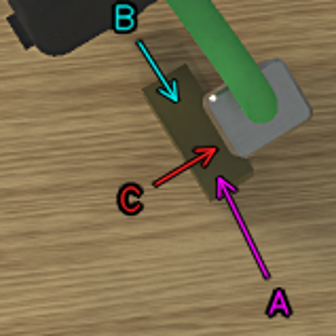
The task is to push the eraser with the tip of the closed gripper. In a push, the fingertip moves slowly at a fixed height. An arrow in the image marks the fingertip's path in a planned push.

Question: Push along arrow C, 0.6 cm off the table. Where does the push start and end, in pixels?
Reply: From [155, 184] to [214, 149]

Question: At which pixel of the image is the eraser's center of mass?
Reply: [197, 132]

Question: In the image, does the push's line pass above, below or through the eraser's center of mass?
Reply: Below it

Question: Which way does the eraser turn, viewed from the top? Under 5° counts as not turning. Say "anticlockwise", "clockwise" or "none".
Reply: anticlockwise
